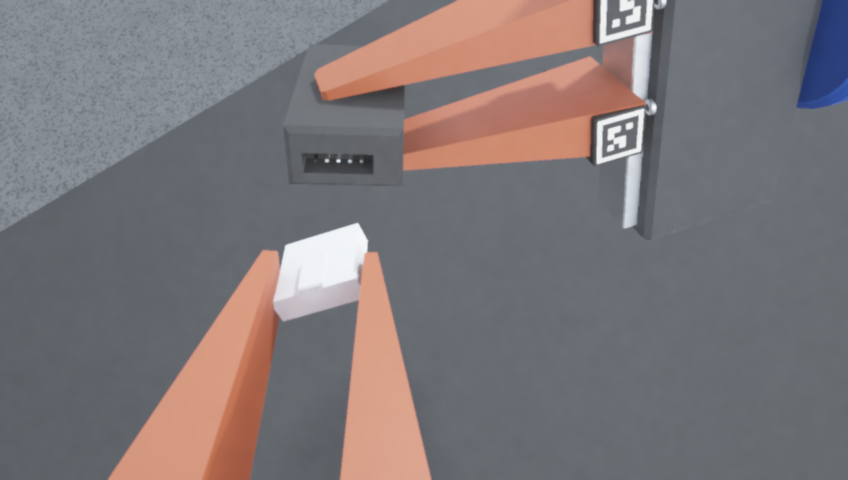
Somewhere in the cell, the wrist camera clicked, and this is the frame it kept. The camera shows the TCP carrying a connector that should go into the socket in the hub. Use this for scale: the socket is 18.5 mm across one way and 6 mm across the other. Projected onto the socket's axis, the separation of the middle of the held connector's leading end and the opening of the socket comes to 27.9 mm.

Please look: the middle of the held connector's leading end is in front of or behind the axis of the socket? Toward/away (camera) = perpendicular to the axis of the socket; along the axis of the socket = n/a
Behind

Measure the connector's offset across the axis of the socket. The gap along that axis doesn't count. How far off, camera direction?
4.3 mm too far from the camera.

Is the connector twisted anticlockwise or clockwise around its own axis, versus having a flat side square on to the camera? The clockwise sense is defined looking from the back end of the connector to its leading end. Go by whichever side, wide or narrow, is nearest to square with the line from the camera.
Anticlockwise

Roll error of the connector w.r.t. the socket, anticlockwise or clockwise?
Anticlockwise

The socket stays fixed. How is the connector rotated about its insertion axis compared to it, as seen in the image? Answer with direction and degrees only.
counterclockwise 22 degrees

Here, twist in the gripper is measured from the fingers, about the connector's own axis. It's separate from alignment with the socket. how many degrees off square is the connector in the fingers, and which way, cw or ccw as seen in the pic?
22° ccw
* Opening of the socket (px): [337, 163]
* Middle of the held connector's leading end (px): [326, 242]
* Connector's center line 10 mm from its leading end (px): [322, 271]
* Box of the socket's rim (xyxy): [301, 153, 373, 174]
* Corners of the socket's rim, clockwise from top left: [301, 153], [373, 154], [373, 174], [303, 172]
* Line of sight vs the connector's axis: 40°
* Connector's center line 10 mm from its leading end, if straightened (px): [322, 270]
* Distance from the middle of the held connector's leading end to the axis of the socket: 4.3 mm
